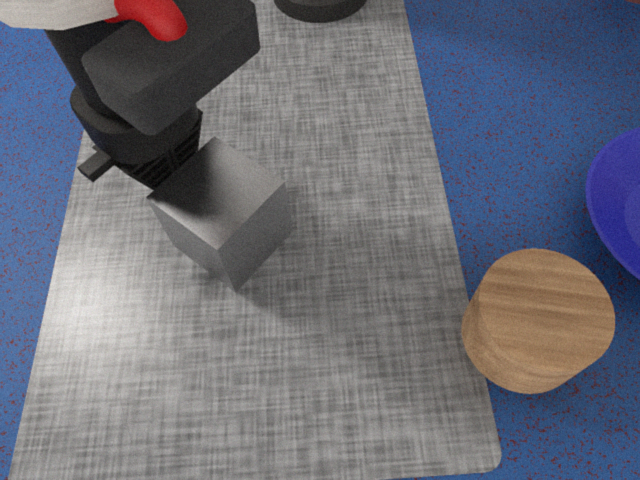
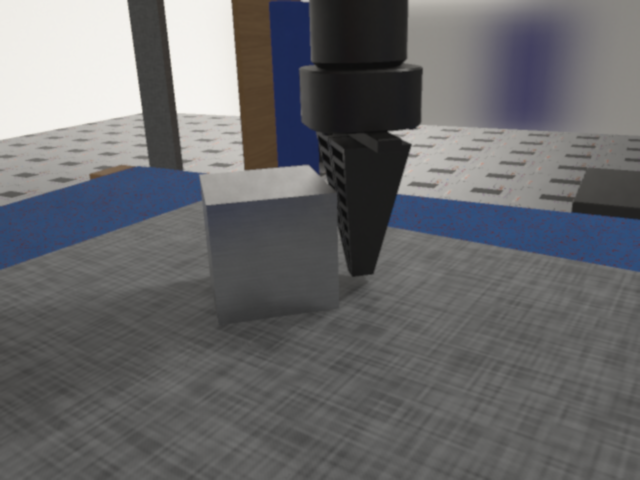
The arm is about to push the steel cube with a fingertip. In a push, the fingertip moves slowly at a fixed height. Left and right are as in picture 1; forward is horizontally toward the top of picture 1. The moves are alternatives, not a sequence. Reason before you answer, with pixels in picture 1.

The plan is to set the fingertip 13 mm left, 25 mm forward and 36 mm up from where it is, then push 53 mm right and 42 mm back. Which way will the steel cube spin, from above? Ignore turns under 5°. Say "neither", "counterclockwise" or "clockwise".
Center of mass: (225, 215)
Path: (153, 137) to (227, 187)
Looking along the push, its line passes 12 mm left of the center of mass.
Pushing on the left turns it clockwise.
Answer: clockwise

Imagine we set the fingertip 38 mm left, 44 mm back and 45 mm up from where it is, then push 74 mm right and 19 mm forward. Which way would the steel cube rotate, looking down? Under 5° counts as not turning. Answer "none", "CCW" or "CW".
Center of mass: (225, 215)
Path: (86, 219) to (214, 191)
Looking along the push, its line passes 5 mm left of the center of mass.
Pushing on the left turns it clockwise.
Answer: CW

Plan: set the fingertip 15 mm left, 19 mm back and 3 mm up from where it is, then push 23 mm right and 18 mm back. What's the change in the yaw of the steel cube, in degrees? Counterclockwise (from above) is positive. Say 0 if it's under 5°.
Center of mass: (225, 215)
Path: (154, 220) to (185, 243)
Looking along the push, its line passes 25 mm right of the center of mass.
Pushing on the right turns it counterclockwise.
Answer: 6

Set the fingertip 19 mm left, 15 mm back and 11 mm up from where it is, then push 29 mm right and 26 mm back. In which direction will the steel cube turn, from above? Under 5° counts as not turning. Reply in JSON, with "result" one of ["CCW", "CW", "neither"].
Center of mass: (225, 215)
Path: (145, 209) to (183, 241)
Looking along the push, its line passes 27 mm right of the center of mass.
Pushing on the right turns it counterclockwise.
Answer: {"result": "CCW"}

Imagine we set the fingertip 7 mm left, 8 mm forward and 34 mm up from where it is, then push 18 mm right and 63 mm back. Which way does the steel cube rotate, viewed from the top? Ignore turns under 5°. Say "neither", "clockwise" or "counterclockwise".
Center of mass: (225, 215)
Path: (158, 159) to (173, 243)
Looking along the push, its line passes 33 mm right of the center of mass.
Pushing on the right turns it counterclockwise.
Answer: counterclockwise
